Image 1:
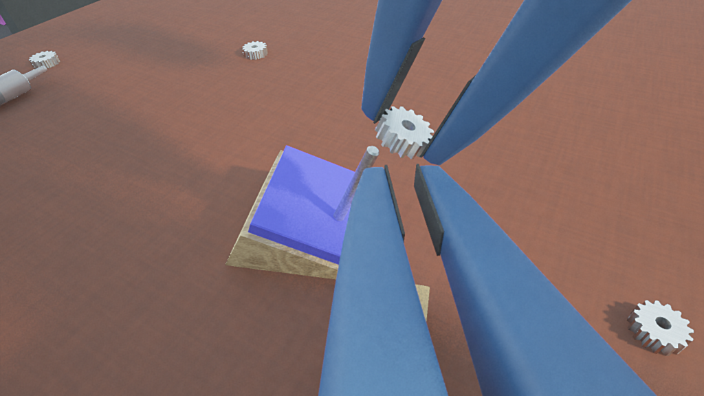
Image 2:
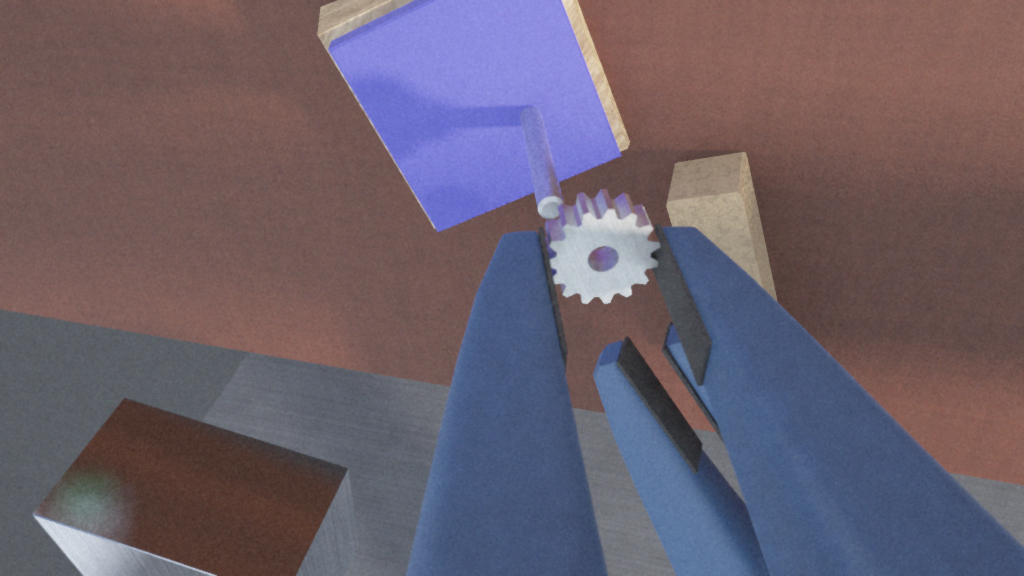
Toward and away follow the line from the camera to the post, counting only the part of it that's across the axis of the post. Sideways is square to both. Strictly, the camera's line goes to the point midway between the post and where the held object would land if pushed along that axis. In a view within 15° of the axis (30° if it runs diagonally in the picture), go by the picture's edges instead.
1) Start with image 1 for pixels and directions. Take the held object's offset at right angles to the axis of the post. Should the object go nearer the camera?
No
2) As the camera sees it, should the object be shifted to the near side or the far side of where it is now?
the far side
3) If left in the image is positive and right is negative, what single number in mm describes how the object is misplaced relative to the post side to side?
-7.2 mm
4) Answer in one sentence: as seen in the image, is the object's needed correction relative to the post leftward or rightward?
Its needed correction is leftward.
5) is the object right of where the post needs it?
yes
